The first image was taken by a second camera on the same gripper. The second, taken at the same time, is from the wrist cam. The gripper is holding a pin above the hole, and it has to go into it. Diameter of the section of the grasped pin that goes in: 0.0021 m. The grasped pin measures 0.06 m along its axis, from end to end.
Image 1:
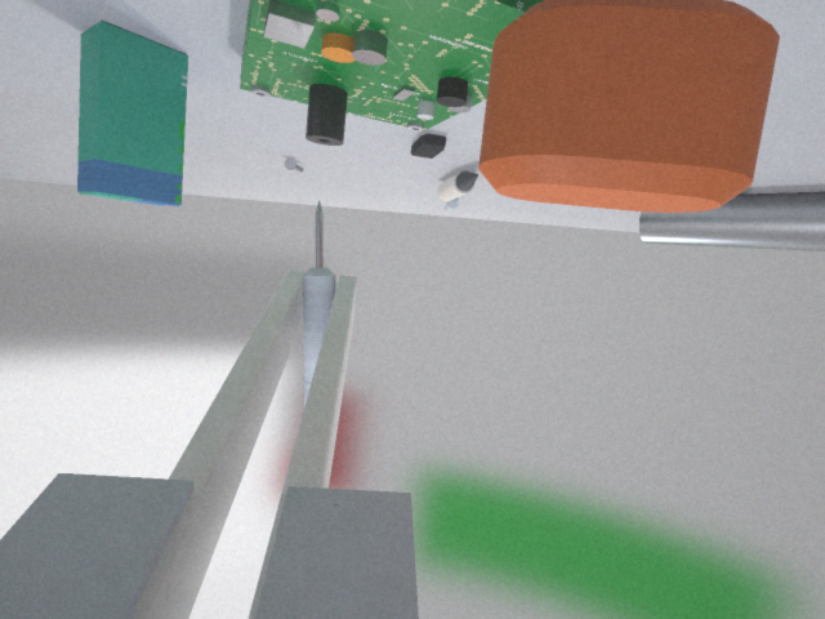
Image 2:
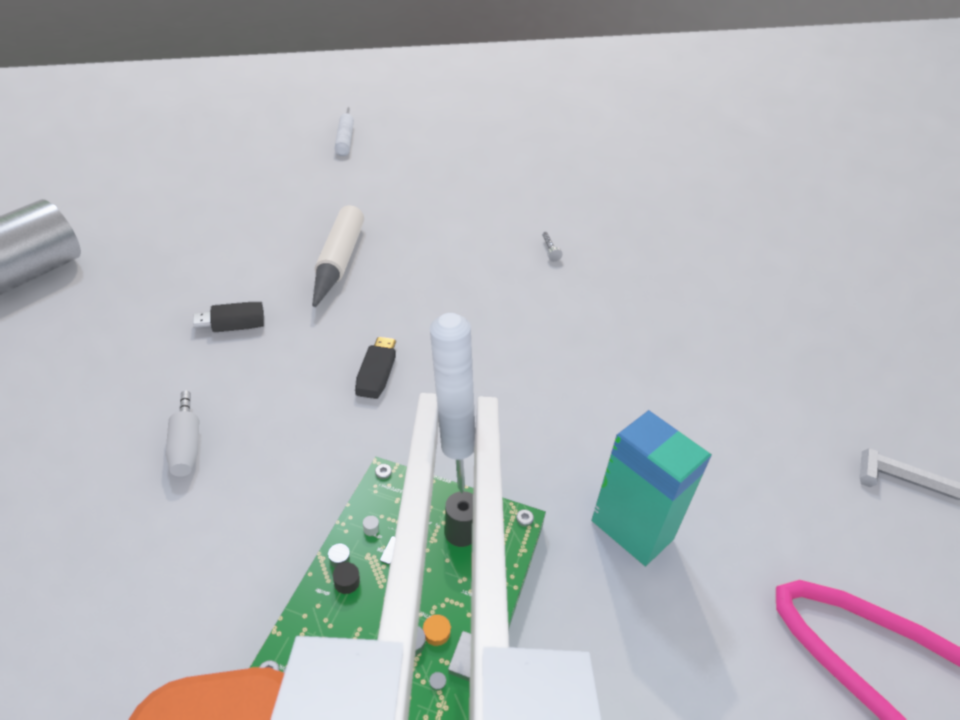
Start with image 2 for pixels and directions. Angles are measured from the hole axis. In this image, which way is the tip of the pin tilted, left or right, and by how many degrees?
Right, 5 degrees

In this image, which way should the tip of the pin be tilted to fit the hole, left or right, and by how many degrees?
Left, 5 degrees

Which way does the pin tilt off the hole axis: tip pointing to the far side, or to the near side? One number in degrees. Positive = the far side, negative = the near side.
1

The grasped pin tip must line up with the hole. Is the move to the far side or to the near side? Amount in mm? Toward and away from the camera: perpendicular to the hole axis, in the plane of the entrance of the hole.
8 mm to the far side

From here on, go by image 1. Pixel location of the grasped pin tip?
x=319, y=200

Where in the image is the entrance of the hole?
x=324, y=140

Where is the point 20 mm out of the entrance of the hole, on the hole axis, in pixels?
x=318, y=213

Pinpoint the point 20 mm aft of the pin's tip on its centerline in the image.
x=319, y=276

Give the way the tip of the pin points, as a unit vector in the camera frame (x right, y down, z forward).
[0.02, -0.99, -0.11]

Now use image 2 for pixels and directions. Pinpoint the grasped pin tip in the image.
x=461, y=493

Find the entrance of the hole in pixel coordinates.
x=463, y=505

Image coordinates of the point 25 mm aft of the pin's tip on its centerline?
x=457, y=431

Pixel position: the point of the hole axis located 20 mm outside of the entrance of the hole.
x=466, y=462

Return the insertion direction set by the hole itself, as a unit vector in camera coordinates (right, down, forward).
[-0.06, 0.74, 0.67]

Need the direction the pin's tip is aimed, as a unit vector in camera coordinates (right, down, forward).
[0.03, 0.73, 0.69]

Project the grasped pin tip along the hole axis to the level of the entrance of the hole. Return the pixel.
x=459, y=530

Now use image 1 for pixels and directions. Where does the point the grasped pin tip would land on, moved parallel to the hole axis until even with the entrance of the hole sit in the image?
x=324, y=133
